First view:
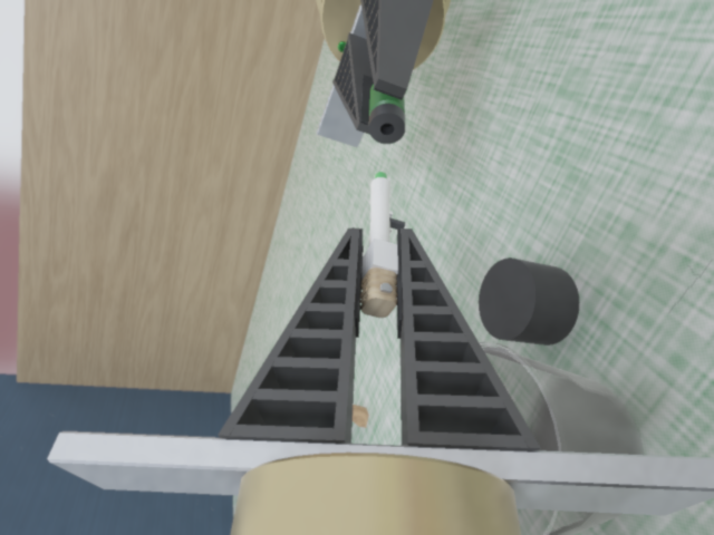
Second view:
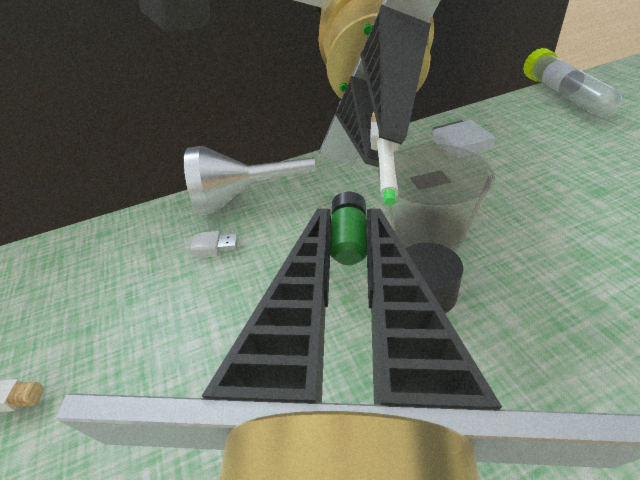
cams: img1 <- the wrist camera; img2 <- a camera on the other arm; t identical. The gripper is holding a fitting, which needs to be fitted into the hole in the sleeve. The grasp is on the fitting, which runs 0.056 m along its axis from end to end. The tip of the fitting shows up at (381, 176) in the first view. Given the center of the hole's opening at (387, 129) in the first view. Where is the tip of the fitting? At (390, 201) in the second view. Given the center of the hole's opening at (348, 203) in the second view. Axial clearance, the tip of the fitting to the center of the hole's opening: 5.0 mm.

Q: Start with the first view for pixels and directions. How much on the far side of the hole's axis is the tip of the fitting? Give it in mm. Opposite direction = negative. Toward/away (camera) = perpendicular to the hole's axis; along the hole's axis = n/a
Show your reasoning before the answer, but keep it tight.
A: The first view: tip at (381, 176), hole at (387, 129)
The second view: tip at (390, 201), hole at (348, 203)
Let g be the gap along the axis, d the offset away from the first view's camera, and s the offset to the right in the first view
s ≈ -1.9 mm
In the first view it looks 16.2 mm out along the axis: 0.57 g + 0.82 d + 0.01 s = 16.2
In the second view it looks 0.7 mm out along the axis: 0.72 g - 0.26 d - 0.64 s = 0.7
Solving: g = 5.1 mm, d = 16.2 mm
=> 16.2
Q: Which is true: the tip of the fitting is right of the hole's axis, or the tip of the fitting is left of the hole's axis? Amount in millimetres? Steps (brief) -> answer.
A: Tip at (381, 176), hole at (387, 129)
Gap along the axis ≈ 5.0 mm
Pushed straight in, it lands at (381, 167)
Its miss has a component of 5.6 px left
Scale that way ≈ 2.86 px/mm
Offset = 5.6 / 2.86 = 2.0 mm
=> left, 2.0 mm
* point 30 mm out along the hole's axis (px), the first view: (386, 189)
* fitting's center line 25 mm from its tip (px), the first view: (380, 227)
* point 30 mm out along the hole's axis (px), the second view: (349, 151)
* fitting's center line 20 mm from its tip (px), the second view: (387, 167)
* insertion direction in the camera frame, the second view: [-0.05, 0.76, -0.64]
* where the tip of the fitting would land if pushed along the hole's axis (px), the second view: (391, 211)
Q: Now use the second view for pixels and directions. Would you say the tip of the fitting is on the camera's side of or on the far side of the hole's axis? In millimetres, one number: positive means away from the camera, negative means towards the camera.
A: 5.4
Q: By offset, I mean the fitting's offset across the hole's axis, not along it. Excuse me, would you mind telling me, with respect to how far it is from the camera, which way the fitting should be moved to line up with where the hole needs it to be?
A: Nearer the camera
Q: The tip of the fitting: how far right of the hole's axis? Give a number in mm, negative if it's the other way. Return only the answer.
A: 15.5
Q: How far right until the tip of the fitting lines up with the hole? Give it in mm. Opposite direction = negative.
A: -15.5
